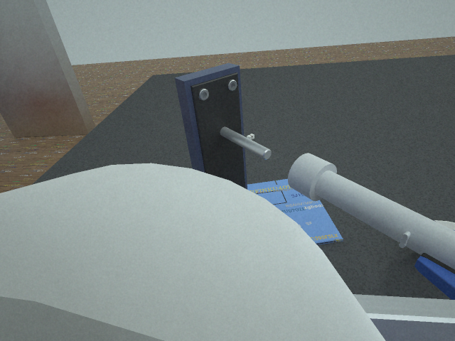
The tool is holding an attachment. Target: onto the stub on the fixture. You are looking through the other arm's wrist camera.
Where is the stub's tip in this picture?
(267, 154)
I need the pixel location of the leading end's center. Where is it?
(300, 170)
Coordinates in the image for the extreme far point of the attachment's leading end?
(309, 175)
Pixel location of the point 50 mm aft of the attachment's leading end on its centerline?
(418, 233)
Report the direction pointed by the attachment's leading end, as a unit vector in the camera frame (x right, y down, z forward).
[-0.59, -0.41, 0.70]
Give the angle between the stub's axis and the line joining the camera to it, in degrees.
51 deg
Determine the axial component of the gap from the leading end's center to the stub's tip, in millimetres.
20.0 mm
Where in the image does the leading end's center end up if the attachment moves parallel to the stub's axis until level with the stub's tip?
(270, 154)
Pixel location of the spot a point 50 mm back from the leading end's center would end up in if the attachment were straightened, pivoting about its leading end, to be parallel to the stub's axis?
(418, 233)
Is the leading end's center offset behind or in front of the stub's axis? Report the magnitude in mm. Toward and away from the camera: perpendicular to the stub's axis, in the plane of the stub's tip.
Behind, 1.5 mm
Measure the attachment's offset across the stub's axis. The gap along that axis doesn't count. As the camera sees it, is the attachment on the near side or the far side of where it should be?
the far side
